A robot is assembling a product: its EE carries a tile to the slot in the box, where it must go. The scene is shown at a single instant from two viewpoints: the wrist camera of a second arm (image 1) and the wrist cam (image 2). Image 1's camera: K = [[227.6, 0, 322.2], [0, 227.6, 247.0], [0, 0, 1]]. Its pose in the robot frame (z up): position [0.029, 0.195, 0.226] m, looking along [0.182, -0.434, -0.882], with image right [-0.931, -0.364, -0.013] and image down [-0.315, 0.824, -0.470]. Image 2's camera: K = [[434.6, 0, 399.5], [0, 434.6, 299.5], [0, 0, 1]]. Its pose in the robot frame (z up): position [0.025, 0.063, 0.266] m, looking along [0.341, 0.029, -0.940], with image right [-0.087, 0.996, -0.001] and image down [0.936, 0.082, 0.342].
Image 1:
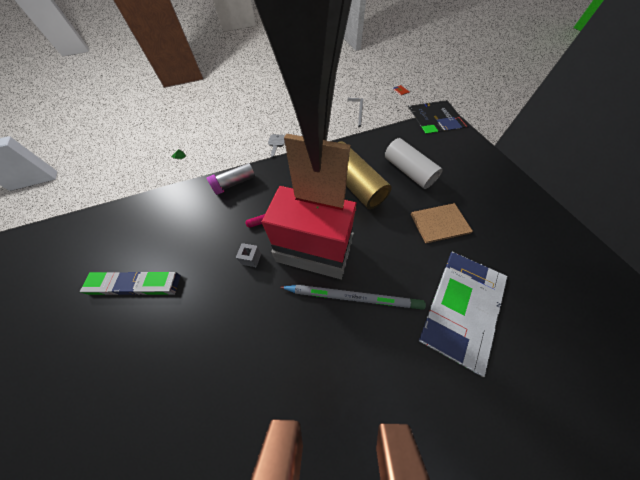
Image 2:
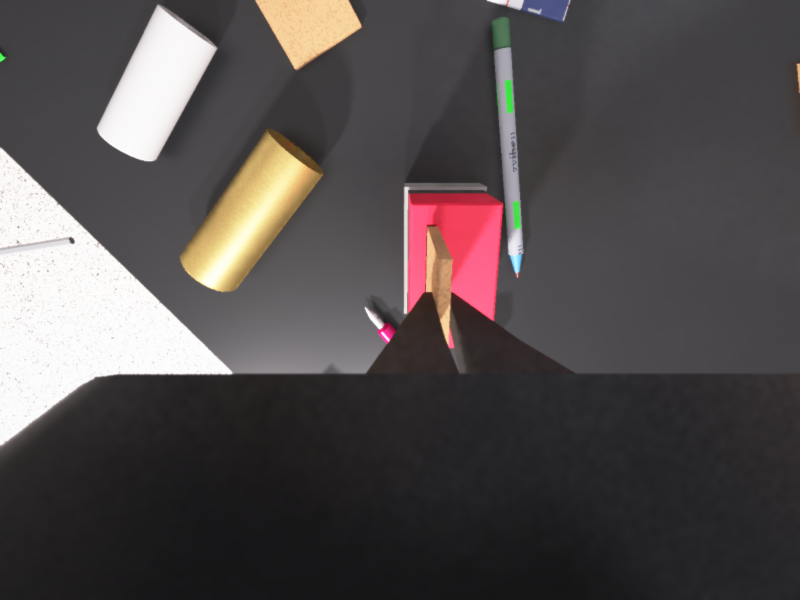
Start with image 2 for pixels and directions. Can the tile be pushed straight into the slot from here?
Yes. It's lined up and straight, so slide it straight in.
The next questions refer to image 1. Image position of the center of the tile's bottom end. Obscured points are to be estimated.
[319, 200]
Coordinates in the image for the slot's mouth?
[319, 202]
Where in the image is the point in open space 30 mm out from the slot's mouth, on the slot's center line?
[318, 176]
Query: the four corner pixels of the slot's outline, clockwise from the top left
[296, 195], [344, 205], [342, 210], [294, 199]
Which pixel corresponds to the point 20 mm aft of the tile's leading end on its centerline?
[318, 183]
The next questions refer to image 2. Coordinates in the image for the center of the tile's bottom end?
[431, 272]
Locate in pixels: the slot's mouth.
[430, 270]
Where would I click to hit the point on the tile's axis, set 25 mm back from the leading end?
[435, 289]
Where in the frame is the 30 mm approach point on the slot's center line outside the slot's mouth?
[435, 291]
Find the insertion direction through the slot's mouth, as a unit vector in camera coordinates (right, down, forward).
[0.00, -0.34, 0.94]
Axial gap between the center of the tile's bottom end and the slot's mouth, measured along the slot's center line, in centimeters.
0.29 cm
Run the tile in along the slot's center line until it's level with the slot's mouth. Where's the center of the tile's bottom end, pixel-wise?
[431, 270]
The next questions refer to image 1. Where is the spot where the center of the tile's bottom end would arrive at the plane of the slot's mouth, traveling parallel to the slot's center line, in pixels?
[319, 202]
